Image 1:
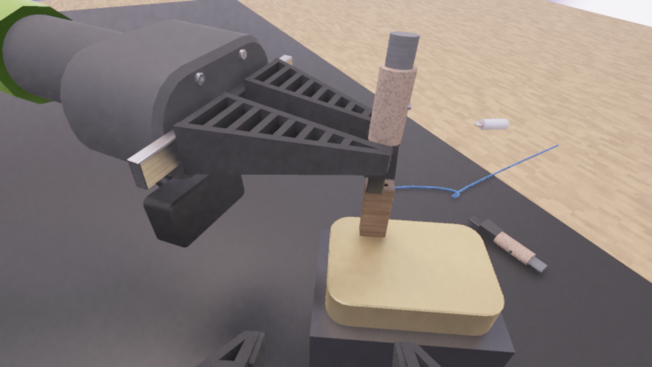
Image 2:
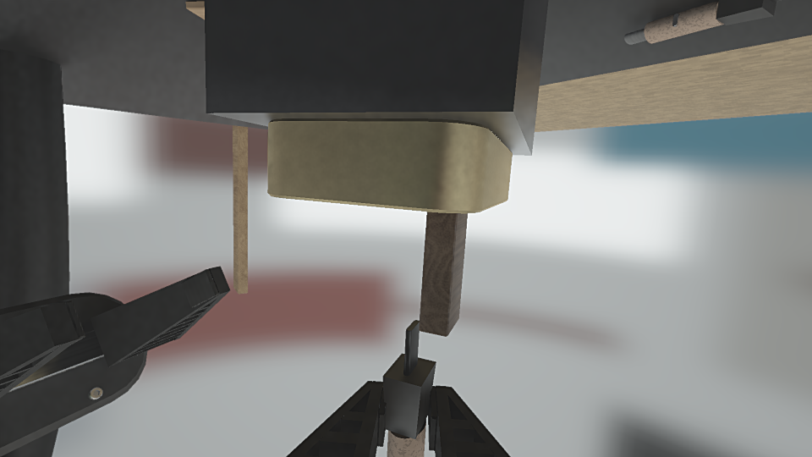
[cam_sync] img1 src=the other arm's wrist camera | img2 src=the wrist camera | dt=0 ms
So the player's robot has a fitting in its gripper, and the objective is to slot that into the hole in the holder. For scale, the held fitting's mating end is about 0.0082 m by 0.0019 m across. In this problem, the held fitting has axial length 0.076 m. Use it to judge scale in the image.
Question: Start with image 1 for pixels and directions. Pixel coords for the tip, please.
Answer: (374, 192)
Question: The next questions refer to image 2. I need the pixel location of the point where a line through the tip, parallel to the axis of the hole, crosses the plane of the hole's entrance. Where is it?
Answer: (413, 324)
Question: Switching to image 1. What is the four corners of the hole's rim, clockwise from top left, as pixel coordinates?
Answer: (371, 182), (388, 183), (388, 186), (371, 185)
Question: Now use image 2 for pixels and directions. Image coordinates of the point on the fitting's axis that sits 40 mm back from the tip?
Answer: (406, 448)
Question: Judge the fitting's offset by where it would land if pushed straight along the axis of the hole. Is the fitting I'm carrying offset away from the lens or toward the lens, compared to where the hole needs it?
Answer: It's offset toward the lens.
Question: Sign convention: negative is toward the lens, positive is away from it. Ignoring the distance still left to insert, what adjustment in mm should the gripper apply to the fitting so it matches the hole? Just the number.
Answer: 1.2
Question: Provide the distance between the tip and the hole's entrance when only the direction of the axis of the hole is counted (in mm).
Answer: 0.3 mm
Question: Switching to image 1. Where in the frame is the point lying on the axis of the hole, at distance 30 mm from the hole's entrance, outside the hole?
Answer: (388, 133)
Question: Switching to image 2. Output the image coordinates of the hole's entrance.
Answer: (439, 325)
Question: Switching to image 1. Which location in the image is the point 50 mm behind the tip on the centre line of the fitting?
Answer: (392, 99)
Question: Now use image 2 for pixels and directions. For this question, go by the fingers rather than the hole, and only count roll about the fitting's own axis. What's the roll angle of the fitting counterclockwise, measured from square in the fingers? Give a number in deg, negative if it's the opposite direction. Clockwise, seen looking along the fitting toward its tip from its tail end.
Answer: 19
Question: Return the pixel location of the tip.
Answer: (413, 325)
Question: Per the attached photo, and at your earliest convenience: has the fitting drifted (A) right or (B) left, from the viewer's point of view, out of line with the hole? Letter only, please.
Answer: B
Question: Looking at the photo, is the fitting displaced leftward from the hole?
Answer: Yes
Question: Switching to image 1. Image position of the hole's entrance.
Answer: (380, 184)
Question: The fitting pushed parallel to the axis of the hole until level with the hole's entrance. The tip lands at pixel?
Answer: (374, 193)
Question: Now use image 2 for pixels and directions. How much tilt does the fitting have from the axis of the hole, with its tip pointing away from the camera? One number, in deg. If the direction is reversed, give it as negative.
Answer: -1
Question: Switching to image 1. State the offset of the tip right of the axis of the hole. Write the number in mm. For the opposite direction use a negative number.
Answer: -2.2
